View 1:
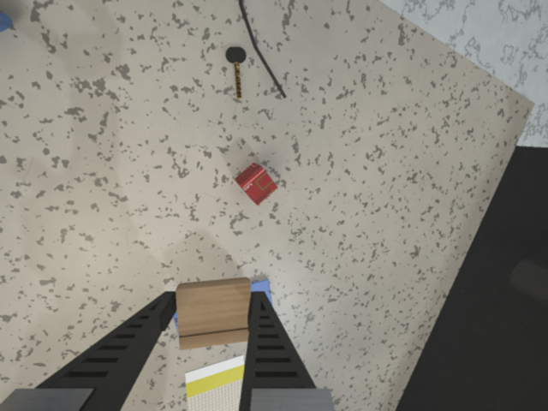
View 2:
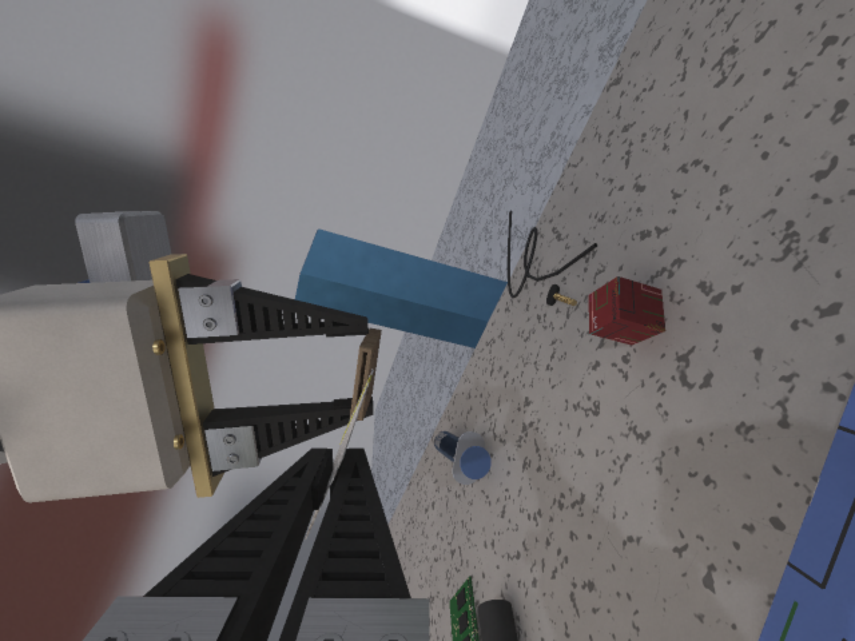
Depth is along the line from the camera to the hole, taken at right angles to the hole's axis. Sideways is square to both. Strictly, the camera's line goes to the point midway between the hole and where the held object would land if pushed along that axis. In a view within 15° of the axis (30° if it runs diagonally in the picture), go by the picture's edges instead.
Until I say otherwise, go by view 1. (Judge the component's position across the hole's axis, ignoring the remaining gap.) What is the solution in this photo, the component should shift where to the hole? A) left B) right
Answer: B
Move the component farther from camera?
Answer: No
